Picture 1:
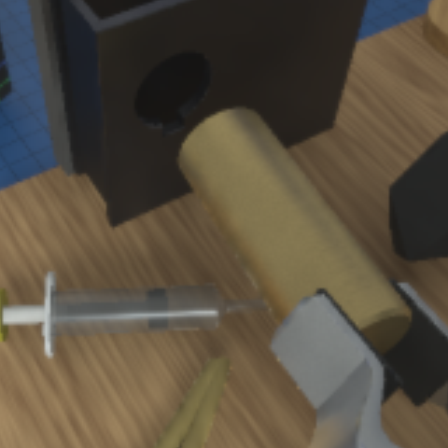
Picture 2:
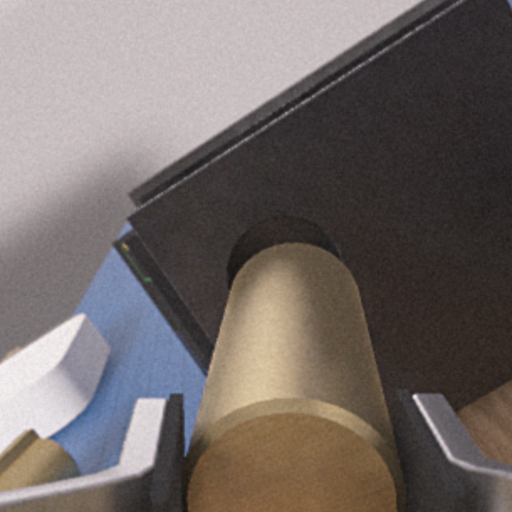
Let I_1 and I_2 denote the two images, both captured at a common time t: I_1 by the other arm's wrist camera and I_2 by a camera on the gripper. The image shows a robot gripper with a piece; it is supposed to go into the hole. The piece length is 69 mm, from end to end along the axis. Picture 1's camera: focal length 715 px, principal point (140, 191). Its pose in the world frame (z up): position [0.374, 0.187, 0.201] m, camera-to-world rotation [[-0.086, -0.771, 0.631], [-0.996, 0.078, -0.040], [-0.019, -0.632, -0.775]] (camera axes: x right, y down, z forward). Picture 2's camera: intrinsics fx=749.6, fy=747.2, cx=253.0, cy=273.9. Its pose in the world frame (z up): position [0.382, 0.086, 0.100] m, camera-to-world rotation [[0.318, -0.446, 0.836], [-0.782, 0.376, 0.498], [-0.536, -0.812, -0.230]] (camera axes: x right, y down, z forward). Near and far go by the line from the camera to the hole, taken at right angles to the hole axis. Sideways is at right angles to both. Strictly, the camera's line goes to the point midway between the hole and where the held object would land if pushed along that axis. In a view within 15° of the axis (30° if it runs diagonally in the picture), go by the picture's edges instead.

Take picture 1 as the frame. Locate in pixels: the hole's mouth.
(174, 90)
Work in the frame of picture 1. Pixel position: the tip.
(219, 142)
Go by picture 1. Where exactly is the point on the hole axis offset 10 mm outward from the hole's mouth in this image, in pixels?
(192, 111)
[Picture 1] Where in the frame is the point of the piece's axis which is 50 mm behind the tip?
(317, 281)
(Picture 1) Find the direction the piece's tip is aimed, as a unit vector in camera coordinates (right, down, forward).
[-0.40, -0.70, 0.59]
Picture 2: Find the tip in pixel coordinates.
(294, 304)
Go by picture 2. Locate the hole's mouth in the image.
(285, 273)
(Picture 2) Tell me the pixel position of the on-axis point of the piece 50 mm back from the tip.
(292, 424)
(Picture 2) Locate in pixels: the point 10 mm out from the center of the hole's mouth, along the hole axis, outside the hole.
(288, 285)
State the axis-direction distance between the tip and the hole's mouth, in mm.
24 mm
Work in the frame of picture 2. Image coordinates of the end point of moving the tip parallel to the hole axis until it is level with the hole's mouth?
(285, 274)
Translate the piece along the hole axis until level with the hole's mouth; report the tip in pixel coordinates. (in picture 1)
(174, 90)
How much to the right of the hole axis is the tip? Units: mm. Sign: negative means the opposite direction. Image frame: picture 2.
0
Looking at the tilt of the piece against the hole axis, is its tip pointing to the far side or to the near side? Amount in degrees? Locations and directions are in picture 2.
near side, 1°
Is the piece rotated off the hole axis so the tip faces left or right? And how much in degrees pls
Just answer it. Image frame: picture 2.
right, 6°
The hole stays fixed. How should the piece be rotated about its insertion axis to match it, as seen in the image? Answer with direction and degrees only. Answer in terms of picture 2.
counterclockwise 4 degrees
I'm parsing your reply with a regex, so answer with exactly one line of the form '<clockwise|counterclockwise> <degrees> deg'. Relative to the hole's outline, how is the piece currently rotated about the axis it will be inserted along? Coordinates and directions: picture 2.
clockwise 4 deg
